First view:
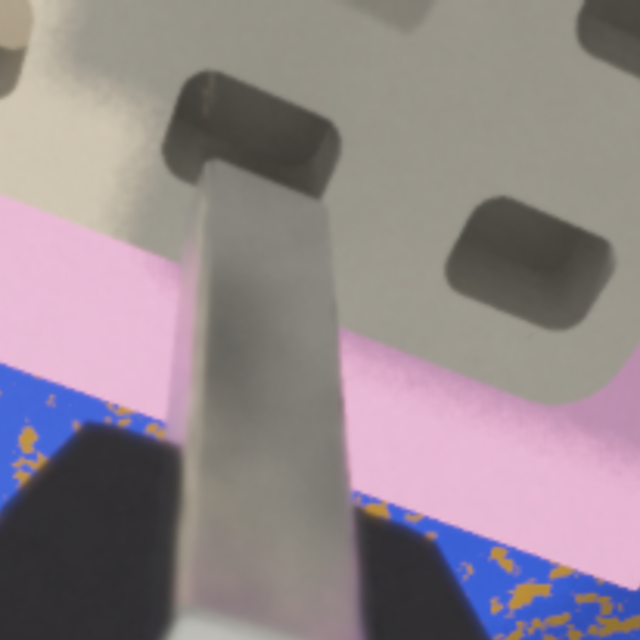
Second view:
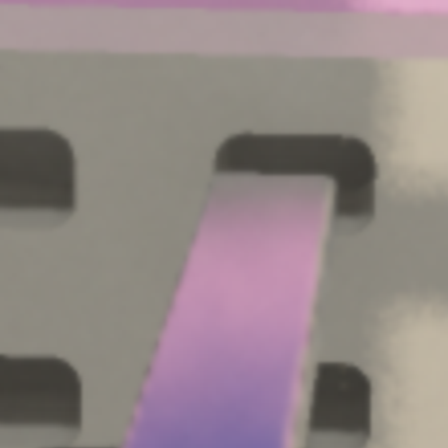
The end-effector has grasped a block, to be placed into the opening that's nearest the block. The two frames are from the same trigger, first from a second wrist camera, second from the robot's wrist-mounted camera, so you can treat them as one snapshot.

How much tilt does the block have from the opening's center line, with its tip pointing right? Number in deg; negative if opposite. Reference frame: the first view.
-2
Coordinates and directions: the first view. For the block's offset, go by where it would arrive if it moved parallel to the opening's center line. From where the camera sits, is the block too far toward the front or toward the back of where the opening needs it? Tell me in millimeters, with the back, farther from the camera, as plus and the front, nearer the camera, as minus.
+2.4 mm
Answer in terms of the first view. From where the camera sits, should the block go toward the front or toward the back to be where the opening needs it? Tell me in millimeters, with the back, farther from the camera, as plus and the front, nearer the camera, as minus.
-2.4 mm
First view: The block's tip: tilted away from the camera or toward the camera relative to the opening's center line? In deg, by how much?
2 degrees away
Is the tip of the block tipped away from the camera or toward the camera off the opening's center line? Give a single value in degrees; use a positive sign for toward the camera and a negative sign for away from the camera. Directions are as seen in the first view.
-2
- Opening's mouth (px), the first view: (251, 149)
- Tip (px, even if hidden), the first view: (257, 213)
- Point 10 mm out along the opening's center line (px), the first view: (248, 184)
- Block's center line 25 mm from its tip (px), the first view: (256, 313)
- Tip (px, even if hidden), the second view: (273, 205)
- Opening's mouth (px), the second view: (295, 185)
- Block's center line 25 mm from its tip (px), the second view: (251, 296)
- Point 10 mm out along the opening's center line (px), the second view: (289, 213)
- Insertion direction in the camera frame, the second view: [0.00, -0.26, 0.97]
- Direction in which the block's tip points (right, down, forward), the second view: [0.02, -0.29, 0.96]
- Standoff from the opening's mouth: 12.1 mm
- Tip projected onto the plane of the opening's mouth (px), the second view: (280, 170)
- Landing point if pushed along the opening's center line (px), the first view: (260, 169)
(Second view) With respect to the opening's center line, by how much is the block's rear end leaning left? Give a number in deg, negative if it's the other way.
1
